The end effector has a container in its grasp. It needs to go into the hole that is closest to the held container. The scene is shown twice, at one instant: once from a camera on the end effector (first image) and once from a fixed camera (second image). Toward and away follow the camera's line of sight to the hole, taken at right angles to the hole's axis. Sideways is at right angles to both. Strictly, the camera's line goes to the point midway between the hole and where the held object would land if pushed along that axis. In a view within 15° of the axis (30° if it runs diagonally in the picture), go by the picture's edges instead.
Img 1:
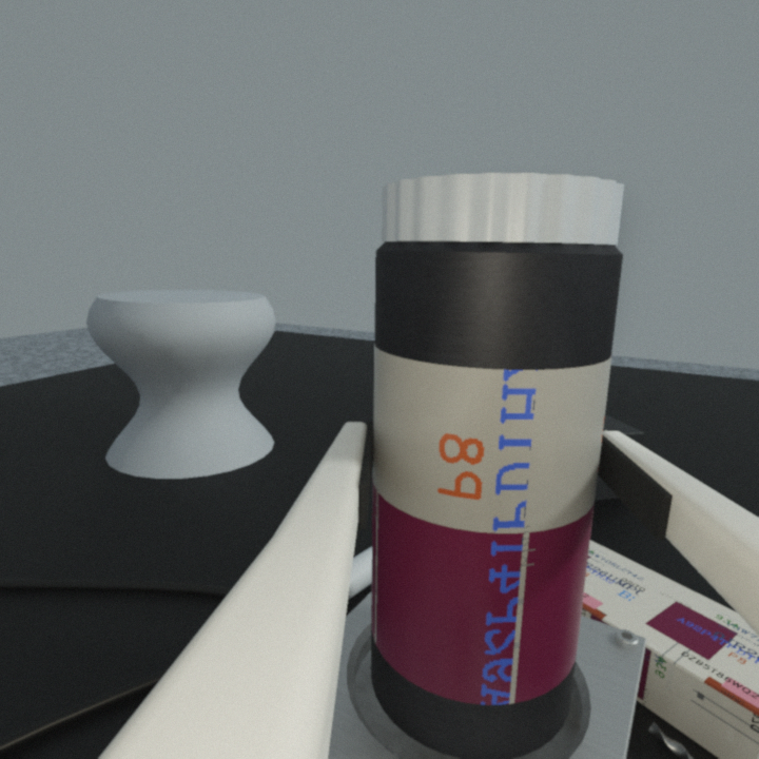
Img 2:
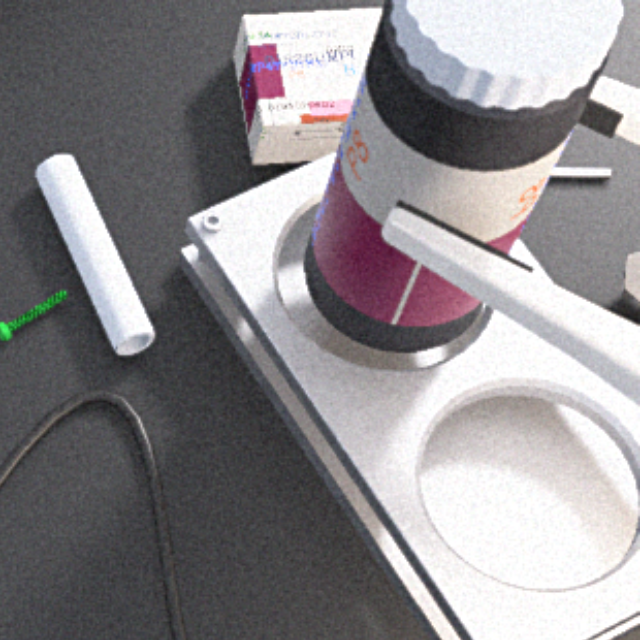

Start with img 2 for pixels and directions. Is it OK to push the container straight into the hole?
Yes. It's lined up and straight, so push it straight in.
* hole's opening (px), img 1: [465, 671]
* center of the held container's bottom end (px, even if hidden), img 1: [467, 677]
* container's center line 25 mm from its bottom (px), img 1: [472, 600]
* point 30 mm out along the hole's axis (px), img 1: [471, 579]
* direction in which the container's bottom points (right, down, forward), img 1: [-0.02, 0.97, 0.23]
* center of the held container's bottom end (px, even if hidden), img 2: [393, 275]
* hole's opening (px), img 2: [384, 273]
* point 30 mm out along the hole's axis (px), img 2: [407, 218]
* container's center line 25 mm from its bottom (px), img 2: [412, 231]
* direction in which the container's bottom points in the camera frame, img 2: [-0.01, 0.41, 0.91]
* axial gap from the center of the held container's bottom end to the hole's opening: 0.5 mm
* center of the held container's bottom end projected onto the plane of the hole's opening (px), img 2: [393, 276]
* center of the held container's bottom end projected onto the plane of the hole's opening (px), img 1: [467, 678]
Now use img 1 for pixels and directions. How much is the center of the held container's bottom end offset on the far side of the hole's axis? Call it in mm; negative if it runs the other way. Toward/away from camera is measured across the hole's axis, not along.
-2.6
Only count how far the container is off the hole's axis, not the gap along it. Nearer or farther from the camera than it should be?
nearer
